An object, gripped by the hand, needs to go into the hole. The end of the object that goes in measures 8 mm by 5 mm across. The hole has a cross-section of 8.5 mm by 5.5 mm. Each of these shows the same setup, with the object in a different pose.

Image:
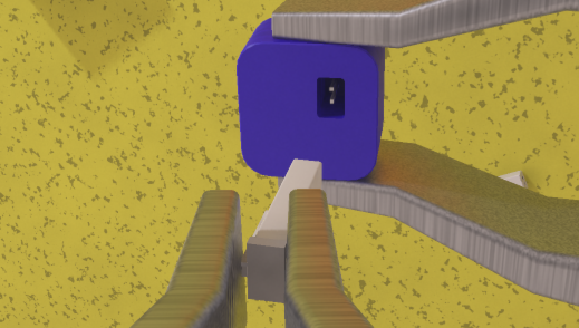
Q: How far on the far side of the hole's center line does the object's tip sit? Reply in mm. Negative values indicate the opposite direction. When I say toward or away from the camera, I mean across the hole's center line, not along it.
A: 3.8
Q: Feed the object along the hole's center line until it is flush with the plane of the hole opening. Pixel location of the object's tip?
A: (328, 116)

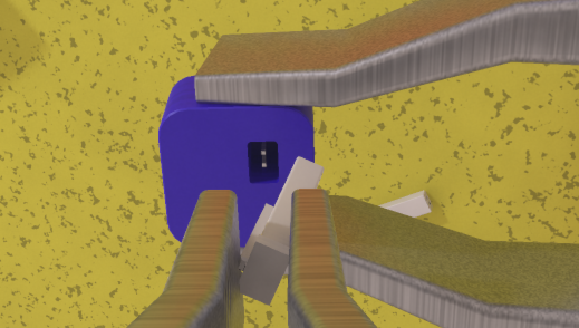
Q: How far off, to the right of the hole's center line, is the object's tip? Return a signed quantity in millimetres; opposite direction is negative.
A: 7.1
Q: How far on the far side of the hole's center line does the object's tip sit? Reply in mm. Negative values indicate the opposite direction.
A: -2.0
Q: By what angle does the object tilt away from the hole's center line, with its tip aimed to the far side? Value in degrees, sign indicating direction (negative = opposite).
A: -1
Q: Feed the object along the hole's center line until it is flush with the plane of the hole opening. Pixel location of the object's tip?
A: (303, 154)

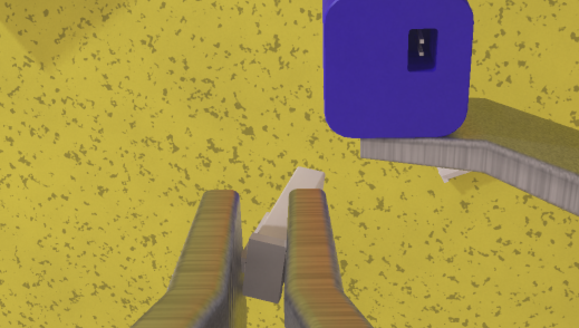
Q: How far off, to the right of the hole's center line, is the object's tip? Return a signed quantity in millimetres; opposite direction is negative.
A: -23.2
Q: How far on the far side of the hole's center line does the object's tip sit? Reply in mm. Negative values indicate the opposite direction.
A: 13.0
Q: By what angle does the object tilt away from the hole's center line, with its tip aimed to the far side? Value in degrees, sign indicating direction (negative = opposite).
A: 6
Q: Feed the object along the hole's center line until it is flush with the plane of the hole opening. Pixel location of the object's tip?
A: (309, 129)

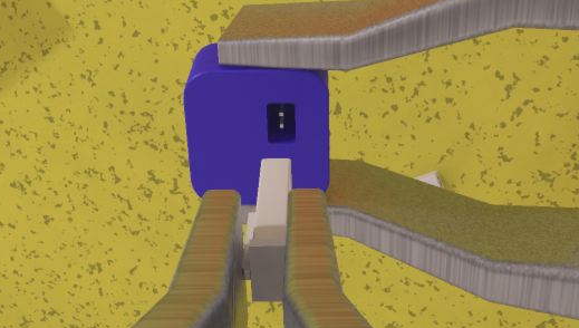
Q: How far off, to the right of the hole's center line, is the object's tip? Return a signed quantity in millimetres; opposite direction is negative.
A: 0.0
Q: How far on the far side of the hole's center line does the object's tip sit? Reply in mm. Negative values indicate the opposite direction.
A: 0.0
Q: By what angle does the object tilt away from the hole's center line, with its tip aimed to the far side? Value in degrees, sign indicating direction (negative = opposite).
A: 0
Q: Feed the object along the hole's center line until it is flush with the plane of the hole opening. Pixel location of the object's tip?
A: (281, 123)

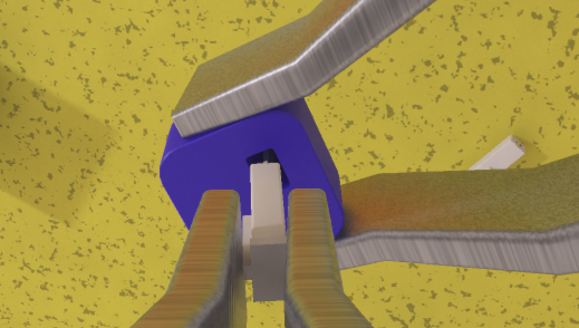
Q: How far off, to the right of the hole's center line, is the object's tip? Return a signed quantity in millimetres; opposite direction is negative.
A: -0.3
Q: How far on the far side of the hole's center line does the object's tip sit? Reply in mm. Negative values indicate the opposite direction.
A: -1.4
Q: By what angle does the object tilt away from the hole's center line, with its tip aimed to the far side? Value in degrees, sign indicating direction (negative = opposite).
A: 1
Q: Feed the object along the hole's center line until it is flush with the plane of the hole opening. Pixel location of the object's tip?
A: (266, 165)

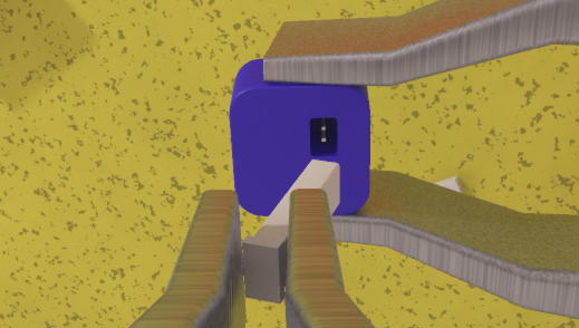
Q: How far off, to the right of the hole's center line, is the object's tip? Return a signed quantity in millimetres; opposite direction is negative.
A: 0.2
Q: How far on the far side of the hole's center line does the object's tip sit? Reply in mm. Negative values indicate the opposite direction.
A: -4.8
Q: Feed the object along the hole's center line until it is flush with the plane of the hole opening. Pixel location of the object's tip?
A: (324, 115)
